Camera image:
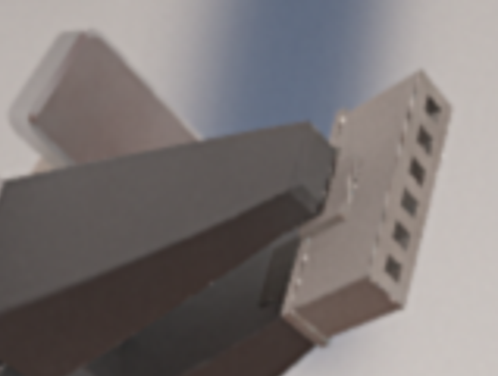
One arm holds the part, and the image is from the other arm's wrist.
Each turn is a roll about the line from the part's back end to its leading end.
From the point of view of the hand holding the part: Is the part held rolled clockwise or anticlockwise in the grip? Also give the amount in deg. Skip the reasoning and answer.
0 deg

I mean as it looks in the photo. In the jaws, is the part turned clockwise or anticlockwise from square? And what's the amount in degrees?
0 deg
